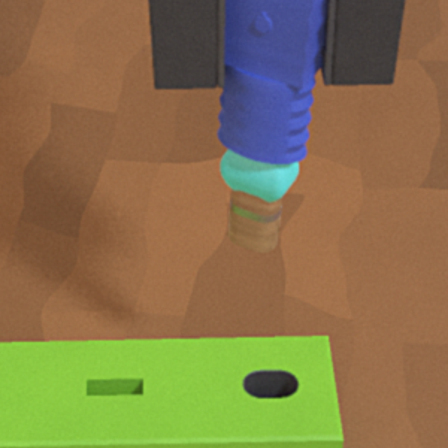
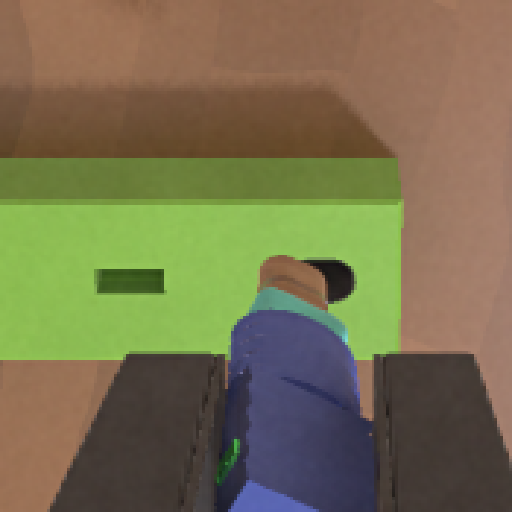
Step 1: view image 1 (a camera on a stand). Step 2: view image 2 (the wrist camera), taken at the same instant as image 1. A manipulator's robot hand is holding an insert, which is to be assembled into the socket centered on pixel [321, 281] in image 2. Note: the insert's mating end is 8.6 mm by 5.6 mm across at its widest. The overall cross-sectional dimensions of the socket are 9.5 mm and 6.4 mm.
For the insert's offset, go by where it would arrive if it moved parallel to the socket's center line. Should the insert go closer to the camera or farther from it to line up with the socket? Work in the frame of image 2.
Farther
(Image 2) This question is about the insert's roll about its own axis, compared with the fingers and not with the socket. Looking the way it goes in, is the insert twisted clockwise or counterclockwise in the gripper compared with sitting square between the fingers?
It's twisted clockwise in the gripper.
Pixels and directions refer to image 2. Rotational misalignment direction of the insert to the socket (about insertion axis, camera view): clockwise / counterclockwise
clockwise
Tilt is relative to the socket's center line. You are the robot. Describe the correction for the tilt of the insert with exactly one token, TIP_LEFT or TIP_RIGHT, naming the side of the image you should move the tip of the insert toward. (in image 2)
TIP_RIGHT
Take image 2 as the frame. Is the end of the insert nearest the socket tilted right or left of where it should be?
left
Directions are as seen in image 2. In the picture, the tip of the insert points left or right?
left
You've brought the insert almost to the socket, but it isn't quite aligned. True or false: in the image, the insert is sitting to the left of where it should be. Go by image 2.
True
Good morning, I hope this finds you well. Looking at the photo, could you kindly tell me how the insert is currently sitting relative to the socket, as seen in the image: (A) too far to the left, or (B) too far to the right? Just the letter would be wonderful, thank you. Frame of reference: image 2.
A
